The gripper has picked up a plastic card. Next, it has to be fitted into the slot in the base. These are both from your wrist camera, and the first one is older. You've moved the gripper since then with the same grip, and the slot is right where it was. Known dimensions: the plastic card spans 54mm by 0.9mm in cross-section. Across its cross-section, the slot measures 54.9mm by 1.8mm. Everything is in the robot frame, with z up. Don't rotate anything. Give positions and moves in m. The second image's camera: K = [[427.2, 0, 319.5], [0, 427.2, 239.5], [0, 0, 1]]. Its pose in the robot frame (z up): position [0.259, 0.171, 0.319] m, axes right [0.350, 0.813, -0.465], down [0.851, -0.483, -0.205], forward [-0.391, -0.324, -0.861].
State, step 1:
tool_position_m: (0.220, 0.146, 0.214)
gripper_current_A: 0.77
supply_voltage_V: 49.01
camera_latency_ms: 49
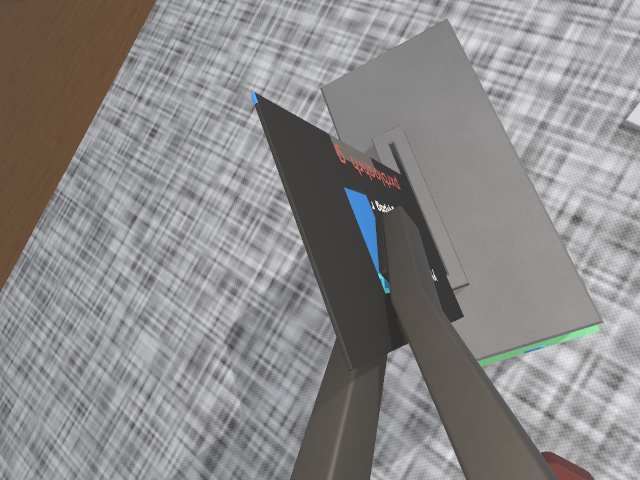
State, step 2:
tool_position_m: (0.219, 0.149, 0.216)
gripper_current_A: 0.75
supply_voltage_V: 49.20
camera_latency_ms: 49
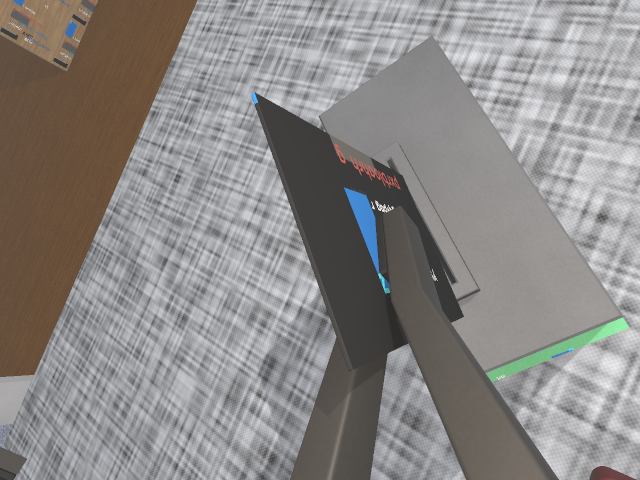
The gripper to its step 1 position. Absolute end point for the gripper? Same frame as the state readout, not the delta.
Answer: (0.220, 0.146, 0.214)
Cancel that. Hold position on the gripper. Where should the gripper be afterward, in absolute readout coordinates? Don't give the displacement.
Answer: (0.219, 0.149, 0.216)
